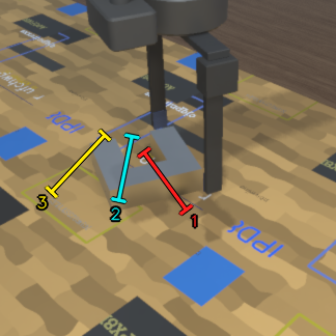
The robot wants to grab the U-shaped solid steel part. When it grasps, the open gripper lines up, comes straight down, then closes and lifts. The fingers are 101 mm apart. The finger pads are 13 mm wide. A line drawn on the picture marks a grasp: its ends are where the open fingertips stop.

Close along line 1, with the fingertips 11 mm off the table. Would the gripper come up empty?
No.
